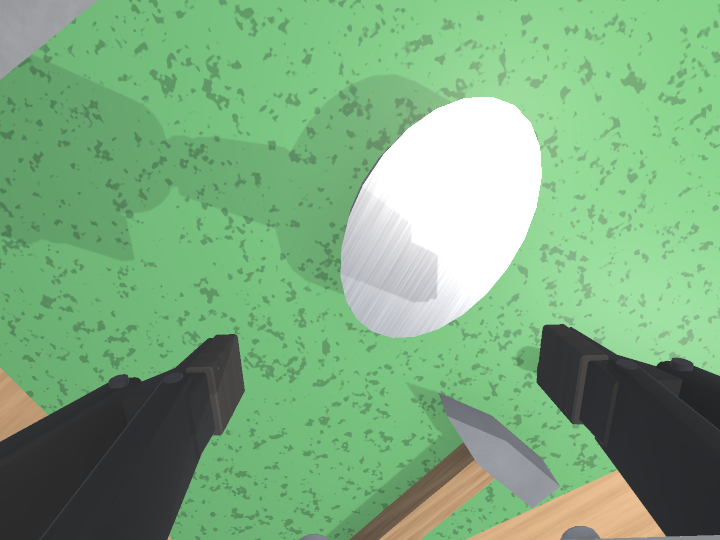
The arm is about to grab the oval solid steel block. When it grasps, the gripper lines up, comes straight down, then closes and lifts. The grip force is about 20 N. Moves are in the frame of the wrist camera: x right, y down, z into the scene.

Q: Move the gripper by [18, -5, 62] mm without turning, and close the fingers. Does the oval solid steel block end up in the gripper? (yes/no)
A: no

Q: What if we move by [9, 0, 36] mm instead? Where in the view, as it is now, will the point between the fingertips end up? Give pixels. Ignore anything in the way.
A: [402, 339]

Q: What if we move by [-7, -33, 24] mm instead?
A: [370, 269]

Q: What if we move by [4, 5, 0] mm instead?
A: [400, 372]

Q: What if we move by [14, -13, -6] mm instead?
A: [432, 327]

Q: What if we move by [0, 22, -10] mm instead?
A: [392, 431]

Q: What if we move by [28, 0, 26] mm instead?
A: [448, 344]

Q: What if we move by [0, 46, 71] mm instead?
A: [379, 407]

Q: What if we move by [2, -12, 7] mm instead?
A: [394, 324]
